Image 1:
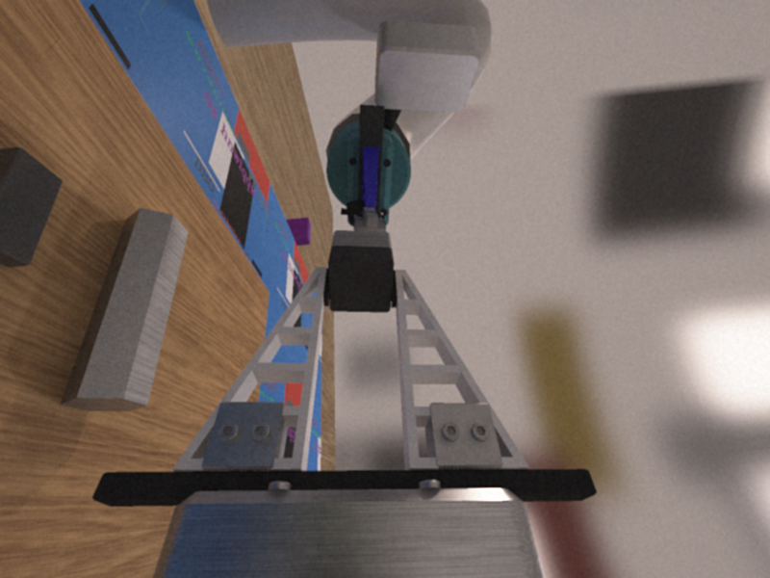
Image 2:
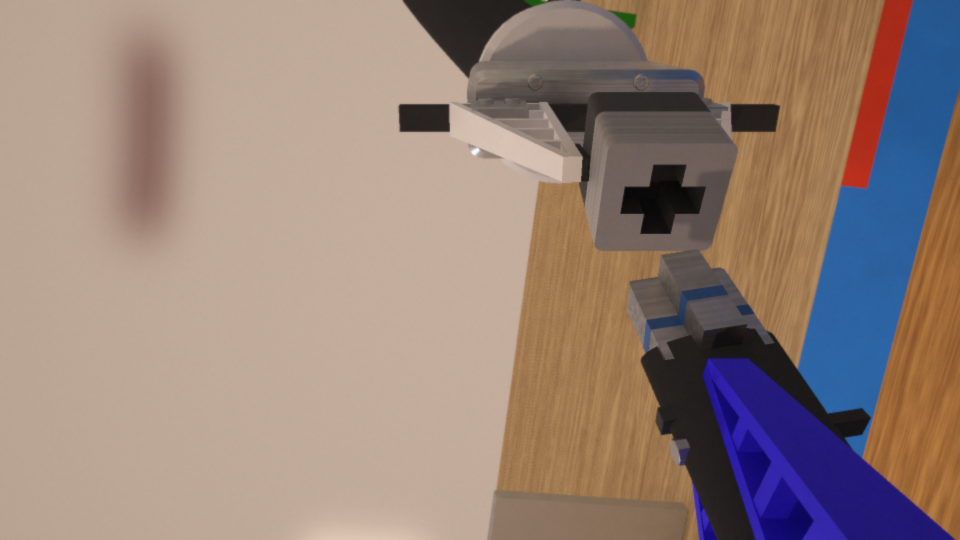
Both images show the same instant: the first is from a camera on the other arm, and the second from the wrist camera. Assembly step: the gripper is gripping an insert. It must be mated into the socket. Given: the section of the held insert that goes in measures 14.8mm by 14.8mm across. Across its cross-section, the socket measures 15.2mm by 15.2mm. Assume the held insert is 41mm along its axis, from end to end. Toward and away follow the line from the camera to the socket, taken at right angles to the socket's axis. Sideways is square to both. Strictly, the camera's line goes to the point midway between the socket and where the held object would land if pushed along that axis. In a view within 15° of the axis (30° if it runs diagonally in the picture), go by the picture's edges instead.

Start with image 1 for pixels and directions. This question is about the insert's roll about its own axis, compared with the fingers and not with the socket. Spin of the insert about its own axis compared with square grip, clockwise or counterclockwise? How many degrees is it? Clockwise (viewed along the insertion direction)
Counterclockwise, 6°

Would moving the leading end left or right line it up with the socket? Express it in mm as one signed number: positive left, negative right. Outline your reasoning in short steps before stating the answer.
Leading end at (371, 232), socket at (361, 256)
Gap along the axis ≈ 26.0 mm
Pushed straight in, it lands at (371, 256)
Its miss has a component of 10.4 px right
Scale that way ≈ 2.32 px/mm
Offset = 10.4 / 2.32 = 4.5 mm
=> +4.5

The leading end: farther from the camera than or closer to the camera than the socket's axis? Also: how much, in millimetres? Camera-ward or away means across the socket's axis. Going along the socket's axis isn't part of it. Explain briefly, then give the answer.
Image 1: leading end at (371, 232), socket at (361, 256)
Image 2: leading end at (673, 287), socket at (662, 200)
Let g be the gap along the axis, d the offset away from image 1's camera, and s the offset to the right in image 1
s ≈ 4.5 mm
In image 1 it looks 11.9 mm out along the axis: 0.46 g - 0.89 d + 0.03 s = 11.9
In image 2 it looks 13.0 mm out along the axis: 0.57 g + 0.7 d - 0.43 s = 13.0
Solving: g = 26.0 mm, d = 0.2 mm
=> Farther, 0.2 mm

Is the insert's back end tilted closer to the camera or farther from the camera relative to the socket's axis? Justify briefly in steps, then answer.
Leading end at (371, 232)
30 mm back along its center line: (364, 212)
If it were straight, that would be at (370, 210)
The difference has a component of 1.5 px farther from the camera
At about 1.69 px/mm, that's 1.5 / 1.69 = 0.9 mm
Its back end leans asin(0.9 / 30) = 2° that way, so its leading end points closer to the camera
=> Farther

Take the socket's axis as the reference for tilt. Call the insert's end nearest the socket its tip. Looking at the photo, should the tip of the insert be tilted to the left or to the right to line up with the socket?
To the left.

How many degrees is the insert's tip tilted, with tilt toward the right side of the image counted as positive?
7°
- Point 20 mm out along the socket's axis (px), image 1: (362, 236)
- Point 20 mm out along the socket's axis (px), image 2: (691, 263)
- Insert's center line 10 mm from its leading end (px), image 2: (698, 332)
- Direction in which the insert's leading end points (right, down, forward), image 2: [-0.12, -0.63, 0.77]
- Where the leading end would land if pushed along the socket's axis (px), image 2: (638, 201)
